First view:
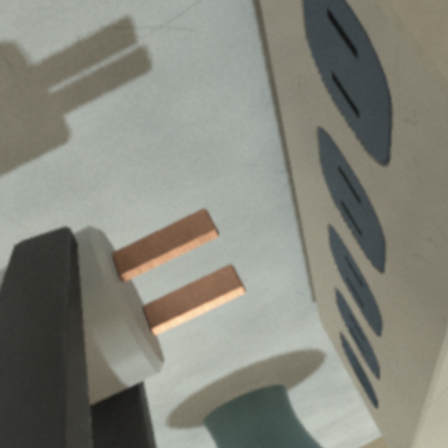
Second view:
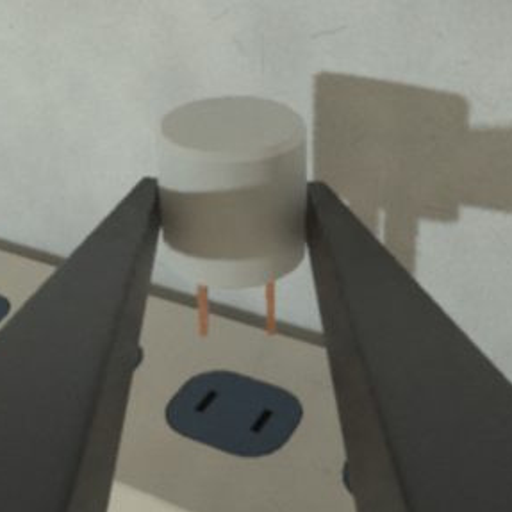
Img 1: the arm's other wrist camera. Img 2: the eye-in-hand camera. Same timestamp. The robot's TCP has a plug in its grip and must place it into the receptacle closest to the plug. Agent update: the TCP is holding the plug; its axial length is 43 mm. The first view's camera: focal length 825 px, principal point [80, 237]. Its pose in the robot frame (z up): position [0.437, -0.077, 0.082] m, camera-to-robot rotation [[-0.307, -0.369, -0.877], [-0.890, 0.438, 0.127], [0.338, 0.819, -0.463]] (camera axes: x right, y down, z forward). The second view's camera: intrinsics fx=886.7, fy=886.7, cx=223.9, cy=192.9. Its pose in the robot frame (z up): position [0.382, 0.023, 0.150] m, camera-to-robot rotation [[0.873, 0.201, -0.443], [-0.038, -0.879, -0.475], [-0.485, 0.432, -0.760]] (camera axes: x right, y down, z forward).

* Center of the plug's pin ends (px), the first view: [226, 249]
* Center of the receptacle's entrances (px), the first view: [350, 202]
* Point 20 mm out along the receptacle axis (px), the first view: [233, 257]
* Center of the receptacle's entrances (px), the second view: [233, 410]
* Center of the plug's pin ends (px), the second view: [237, 327]
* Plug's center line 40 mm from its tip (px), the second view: [230, 137]
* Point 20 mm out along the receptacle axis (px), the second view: [230, 331]
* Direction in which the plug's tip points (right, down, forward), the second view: [0.04, 0.88, 0.48]
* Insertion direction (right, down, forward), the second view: [0.04, 0.88, 0.48]
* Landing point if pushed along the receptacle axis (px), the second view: [240, 408]
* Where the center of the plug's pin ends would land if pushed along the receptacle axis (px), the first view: [346, 192]

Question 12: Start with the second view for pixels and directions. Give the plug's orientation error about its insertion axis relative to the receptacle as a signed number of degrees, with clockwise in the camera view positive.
-28.1°

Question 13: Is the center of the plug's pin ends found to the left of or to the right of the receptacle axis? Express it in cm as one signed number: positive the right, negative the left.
0.15

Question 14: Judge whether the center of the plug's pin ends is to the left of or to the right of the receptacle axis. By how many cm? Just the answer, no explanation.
Right, 0.15 cm

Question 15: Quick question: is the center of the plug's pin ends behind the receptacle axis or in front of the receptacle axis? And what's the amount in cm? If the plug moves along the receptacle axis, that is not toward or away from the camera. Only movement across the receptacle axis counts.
Behind, 0.07 cm

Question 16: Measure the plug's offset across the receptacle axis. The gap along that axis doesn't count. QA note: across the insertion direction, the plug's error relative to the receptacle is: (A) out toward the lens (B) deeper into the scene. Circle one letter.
B
